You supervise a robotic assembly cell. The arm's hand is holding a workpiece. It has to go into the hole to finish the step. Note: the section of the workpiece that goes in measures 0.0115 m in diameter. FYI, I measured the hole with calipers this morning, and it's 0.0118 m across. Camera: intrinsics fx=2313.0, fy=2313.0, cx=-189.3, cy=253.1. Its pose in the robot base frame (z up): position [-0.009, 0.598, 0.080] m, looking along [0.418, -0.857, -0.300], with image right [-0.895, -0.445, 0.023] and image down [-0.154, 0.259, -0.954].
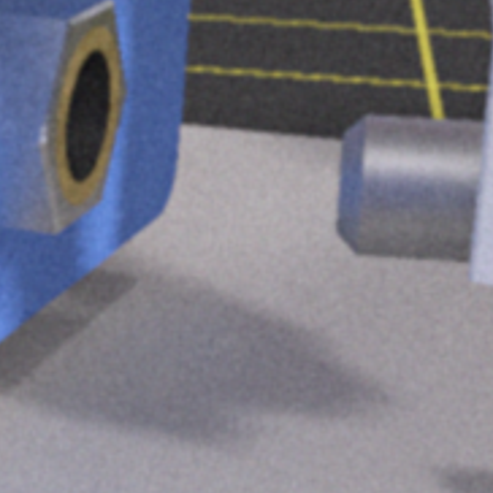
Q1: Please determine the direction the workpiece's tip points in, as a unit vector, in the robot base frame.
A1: [0.97, 0.24, -0.02]
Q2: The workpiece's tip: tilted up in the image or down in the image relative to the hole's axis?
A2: Down
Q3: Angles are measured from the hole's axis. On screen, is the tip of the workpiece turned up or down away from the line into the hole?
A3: down
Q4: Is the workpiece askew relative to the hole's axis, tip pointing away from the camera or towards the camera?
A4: Towards
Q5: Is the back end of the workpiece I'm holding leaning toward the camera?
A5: No.
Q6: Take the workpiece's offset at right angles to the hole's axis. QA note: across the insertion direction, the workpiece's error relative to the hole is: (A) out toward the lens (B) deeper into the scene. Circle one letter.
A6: A
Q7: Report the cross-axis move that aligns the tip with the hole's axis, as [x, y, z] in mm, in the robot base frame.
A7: [0.0, -2.4, 2.2]
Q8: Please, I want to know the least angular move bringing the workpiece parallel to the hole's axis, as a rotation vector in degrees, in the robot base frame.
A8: [0, -1, -14]
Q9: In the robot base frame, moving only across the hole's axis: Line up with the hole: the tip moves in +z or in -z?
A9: +z
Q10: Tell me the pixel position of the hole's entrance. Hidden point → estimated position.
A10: [88, 116]
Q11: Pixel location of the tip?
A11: [339, 184]
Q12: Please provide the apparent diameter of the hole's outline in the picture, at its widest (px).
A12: 135 px
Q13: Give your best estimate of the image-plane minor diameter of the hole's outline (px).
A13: 43 px
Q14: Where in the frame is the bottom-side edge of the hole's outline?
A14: [78, 183]
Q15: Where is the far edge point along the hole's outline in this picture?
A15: [108, 119]
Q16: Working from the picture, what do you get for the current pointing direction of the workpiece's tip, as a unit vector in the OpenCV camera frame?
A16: [-0.98, -0.07, 0.21]
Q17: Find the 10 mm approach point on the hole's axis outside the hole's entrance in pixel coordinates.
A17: [199, 131]
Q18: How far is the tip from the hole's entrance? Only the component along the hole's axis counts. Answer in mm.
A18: 22.9 mm
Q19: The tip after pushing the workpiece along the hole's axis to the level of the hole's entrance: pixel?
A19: [77, 146]
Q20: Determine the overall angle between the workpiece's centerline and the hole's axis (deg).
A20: 14°
